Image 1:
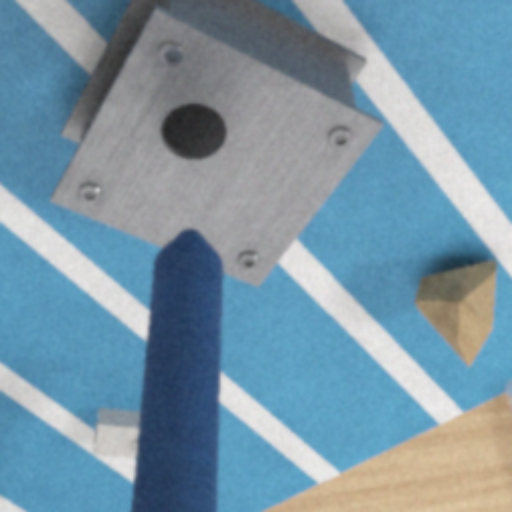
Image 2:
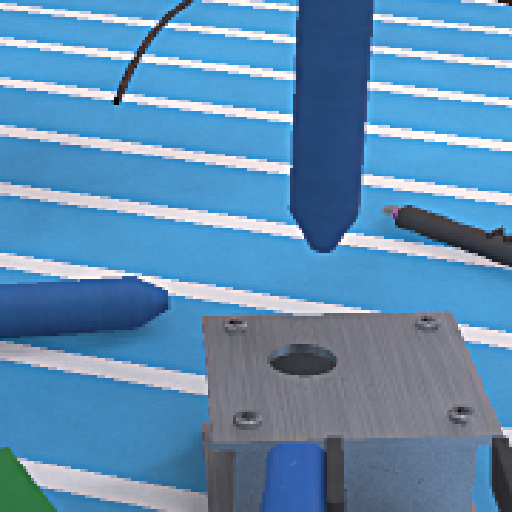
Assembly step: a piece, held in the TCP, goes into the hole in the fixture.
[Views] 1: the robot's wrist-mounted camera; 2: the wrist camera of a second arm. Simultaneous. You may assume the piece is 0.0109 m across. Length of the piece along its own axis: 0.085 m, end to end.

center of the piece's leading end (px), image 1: (190, 237)
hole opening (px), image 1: (193, 132)
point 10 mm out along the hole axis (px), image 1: (194, 165)
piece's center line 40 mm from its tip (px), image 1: (178, 444)
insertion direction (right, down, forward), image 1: [-0.04, -0.68, 0.73]
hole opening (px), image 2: (302, 359)
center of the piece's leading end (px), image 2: (322, 247)
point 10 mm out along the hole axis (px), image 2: (304, 305)
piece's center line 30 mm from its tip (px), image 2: (332, 64)
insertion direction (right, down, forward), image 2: [-0.04, 0.89, 0.46]
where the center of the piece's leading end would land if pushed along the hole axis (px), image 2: (317, 373)
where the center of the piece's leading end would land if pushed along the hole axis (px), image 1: (190, 157)
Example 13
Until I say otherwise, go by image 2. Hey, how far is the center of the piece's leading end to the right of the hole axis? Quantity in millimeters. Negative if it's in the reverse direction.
2.5
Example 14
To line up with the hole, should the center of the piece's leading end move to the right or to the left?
left
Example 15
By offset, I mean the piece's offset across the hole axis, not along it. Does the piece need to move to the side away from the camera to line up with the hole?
Yes
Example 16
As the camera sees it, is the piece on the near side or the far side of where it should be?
the near side
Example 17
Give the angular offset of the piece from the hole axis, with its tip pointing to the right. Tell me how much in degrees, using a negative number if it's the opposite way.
-1
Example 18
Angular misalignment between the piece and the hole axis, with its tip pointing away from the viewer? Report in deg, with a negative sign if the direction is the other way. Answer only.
5
